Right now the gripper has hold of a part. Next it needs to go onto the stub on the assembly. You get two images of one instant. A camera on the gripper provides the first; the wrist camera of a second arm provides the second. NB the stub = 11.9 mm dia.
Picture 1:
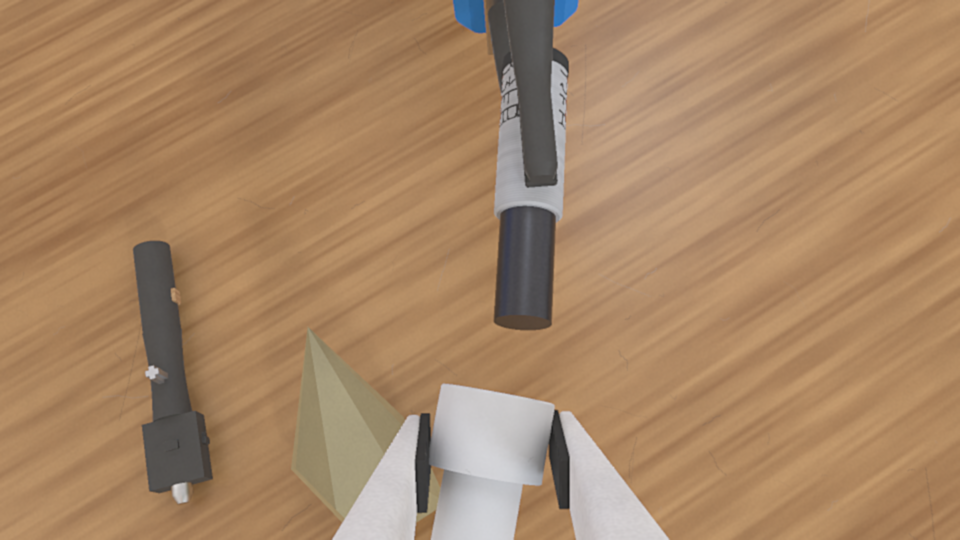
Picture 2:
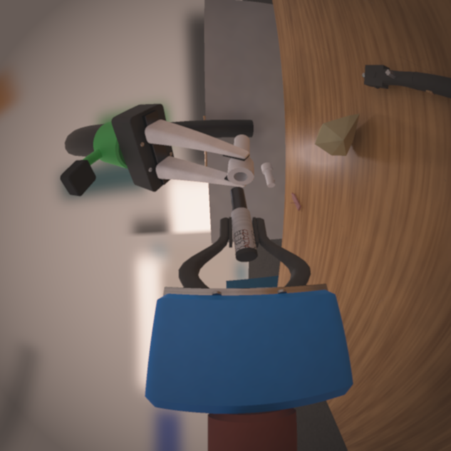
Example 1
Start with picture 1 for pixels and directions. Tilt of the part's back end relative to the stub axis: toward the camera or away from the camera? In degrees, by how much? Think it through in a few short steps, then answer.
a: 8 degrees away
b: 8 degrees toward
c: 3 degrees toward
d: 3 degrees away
If it were straight, the part would be seen about 80° from end-on
It's seen about 88° from end-on
Its back end leans 88 - 80 = 8° away from the camera, so its leading end points toward the camera
Final answer: a
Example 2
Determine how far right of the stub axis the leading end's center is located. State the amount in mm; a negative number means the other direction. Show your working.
Leading end at [498, 394], stub at [522, 322]
Gap along the axis ≈ 13.9 mm
Pushed straight on, it lands at [502, 327]
Its miss has a component of 20.2 px left
Scale that way ≈ 4.88 px/mm
Offset = 20.2 / 4.88 = 4.1 mm
Final answer: -4.1
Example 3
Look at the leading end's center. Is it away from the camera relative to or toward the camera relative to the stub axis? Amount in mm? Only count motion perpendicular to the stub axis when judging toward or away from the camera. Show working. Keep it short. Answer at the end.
Picture 1: leading end at [498, 394], stub at [522, 322]
Picture 2: leading end at [240, 176], stub at [237, 191]
Let g be the gap along the axis, d the offset away from picture 1's camera, and s the offset to the right in picture 1
s ≈ -4.1 mm
In picture 1 it looks 14.6 mm out along the axis: 0.97 g + 0.26 d = 14.6
In picture 2 it looks 5.1 mm across the axis (right is positive): 0.99 d - 0.13 s = 5.1
Solving: g = 13.8 mm, d = 4.6 mm
Final answer: Away, 4.6 mm
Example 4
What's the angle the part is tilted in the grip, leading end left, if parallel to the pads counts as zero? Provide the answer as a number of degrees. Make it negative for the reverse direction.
-12
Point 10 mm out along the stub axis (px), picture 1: [520, 371]
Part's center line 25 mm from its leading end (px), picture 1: [475, 519]
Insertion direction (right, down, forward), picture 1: [0.07, -0.95, 0.32]
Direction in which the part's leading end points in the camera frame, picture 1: [0.18, -0.97, 0.16]
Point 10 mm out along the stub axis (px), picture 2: [235, 183]
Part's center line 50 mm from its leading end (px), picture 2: [241, 141]
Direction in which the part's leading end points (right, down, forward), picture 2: [-0.08, 0.88, -0.48]
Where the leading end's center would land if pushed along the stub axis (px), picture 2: [242, 187]
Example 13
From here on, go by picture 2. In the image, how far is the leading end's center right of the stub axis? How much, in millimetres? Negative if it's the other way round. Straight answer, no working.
5.2
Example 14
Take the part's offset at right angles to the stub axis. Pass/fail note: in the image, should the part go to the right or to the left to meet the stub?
To the left
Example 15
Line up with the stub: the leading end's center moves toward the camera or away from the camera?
Away
